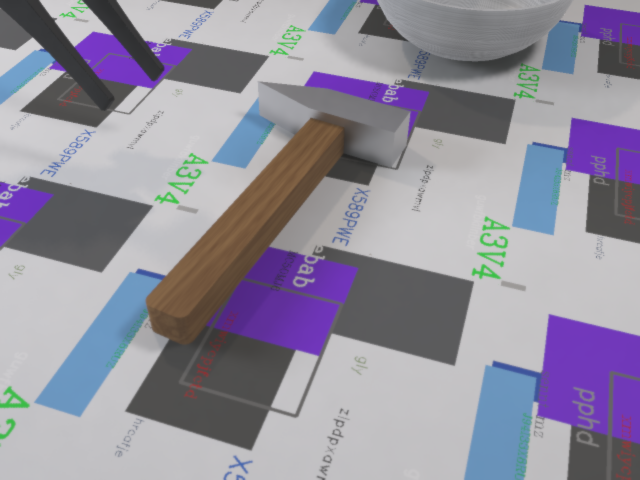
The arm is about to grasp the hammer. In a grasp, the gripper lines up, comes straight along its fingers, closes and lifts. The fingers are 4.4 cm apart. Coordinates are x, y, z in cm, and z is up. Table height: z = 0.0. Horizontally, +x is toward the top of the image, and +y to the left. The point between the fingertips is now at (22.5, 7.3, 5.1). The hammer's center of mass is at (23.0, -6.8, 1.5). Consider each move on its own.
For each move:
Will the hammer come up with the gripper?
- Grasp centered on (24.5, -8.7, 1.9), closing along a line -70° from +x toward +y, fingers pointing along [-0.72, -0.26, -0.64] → No
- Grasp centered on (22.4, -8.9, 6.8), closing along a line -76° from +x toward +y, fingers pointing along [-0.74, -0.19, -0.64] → No
